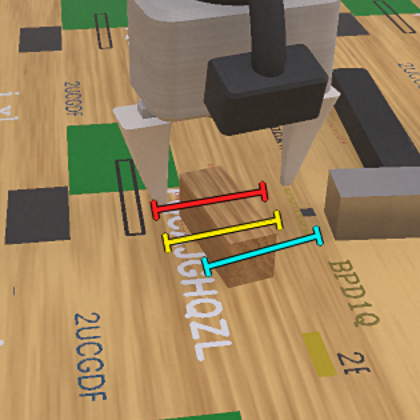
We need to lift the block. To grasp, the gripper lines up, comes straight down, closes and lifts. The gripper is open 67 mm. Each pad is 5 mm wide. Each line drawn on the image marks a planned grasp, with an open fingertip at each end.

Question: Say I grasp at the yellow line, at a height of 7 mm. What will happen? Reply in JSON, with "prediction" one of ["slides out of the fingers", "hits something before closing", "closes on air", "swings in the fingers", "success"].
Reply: {"prediction": "success"}
